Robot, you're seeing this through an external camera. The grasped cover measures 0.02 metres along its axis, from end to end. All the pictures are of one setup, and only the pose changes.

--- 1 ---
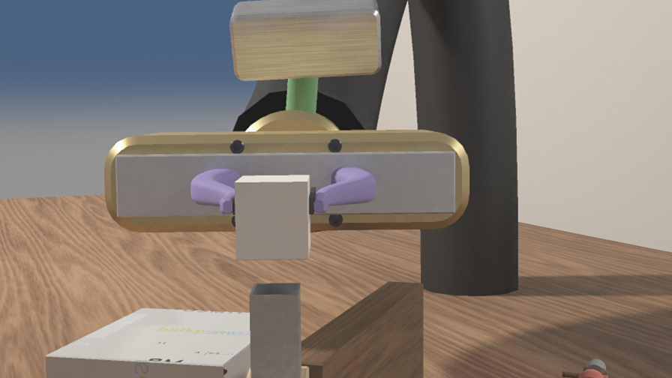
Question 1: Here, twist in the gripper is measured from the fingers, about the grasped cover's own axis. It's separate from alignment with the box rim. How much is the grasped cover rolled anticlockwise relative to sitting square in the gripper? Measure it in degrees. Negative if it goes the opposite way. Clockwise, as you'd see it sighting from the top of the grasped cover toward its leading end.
0
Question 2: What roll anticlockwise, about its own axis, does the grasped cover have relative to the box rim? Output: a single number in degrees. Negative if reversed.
0
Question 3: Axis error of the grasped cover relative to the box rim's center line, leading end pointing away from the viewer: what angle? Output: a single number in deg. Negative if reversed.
0

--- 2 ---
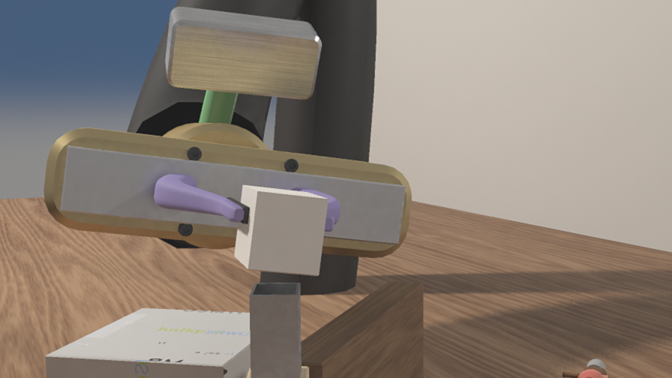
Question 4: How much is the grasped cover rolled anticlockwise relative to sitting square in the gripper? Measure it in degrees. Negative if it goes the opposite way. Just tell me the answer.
0
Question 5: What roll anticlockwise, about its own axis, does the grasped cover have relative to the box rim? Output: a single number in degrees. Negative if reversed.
+15
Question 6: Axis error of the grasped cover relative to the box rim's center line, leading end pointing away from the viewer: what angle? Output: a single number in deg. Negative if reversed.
-2

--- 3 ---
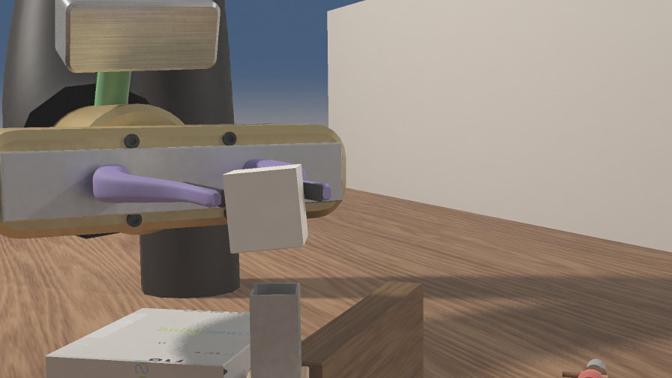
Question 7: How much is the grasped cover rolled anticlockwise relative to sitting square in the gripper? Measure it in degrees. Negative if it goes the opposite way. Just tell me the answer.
-29
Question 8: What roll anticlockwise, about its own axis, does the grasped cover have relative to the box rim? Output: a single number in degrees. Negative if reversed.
-1
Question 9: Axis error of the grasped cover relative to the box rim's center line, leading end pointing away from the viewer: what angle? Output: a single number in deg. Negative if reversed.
-1
